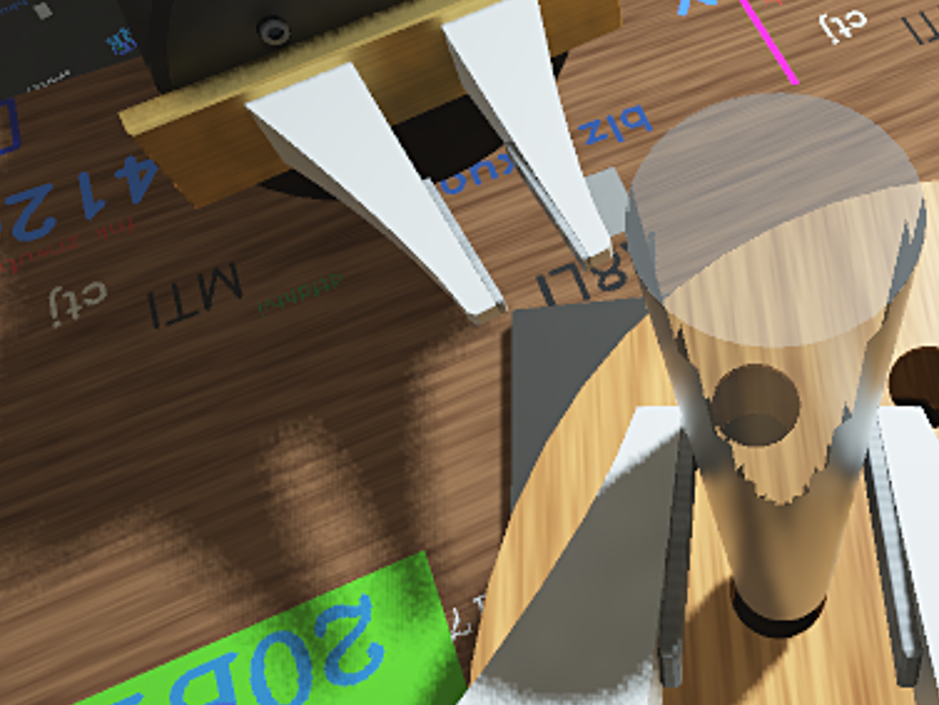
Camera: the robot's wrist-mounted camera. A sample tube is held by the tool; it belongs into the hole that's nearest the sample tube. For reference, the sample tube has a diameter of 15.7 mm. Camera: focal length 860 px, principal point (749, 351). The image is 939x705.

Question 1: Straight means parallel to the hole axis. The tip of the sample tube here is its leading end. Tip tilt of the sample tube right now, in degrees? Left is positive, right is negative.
-2°
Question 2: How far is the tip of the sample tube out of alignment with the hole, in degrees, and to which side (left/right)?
2 degrees, right
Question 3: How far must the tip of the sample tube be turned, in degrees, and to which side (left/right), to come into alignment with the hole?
2 degrees, left
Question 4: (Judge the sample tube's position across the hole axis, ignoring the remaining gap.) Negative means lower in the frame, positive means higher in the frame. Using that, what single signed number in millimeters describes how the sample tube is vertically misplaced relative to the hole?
+1.1 mm
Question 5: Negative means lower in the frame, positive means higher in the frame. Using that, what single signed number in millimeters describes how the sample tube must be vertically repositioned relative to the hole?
-1.1 mm
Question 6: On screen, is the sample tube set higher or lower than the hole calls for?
higher
